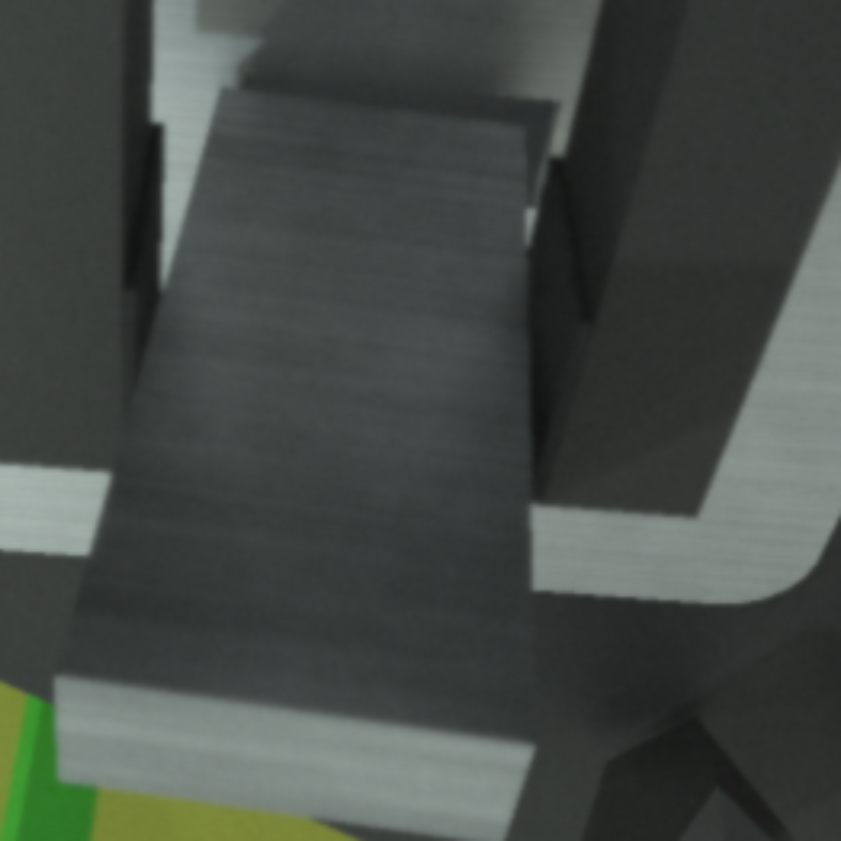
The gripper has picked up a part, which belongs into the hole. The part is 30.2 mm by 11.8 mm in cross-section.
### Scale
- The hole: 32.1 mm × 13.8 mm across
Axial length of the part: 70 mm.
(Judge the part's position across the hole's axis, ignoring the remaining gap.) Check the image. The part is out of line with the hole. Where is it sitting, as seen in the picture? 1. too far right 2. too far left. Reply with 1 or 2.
2
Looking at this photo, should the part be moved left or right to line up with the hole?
It should be moved right.
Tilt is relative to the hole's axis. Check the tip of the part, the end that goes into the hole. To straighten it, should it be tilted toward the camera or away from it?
Toward the camera
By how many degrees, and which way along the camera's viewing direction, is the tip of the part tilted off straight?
2° away from the camera
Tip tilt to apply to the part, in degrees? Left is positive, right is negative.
+4°
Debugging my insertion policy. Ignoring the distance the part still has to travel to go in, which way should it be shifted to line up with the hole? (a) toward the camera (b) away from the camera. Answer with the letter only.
b
